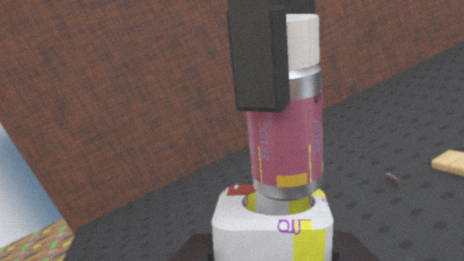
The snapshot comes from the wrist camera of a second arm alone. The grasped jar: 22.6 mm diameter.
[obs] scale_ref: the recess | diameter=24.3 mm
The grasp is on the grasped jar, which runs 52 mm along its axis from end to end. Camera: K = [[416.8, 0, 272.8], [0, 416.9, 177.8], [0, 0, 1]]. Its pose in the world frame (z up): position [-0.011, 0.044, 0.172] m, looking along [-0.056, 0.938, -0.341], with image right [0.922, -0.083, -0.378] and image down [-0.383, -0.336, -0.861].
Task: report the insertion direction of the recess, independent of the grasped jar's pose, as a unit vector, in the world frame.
[-0.37, -0.02, -0.93]
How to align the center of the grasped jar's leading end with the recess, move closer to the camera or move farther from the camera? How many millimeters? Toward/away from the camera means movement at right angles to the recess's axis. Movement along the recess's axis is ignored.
Closer, 1.9 mm
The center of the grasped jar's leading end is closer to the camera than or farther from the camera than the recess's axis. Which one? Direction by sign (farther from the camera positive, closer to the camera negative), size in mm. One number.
1.9
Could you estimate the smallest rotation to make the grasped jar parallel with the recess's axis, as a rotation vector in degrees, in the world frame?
[-7, 4, 3]
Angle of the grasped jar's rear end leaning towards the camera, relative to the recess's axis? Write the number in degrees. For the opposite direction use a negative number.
8
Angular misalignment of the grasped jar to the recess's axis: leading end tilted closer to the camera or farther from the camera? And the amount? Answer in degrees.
Farther, 8°
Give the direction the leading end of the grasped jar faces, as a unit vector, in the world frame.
[-0.31, 0.11, -0.95]
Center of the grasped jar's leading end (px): (288, 187)
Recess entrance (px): (278, 200)
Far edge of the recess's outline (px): (278, 188)
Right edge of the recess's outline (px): (315, 200)
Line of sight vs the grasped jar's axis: 62°
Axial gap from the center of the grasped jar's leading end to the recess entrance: 4.1 mm
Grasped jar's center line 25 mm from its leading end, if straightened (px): (288, 111)
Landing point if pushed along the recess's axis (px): (288, 198)
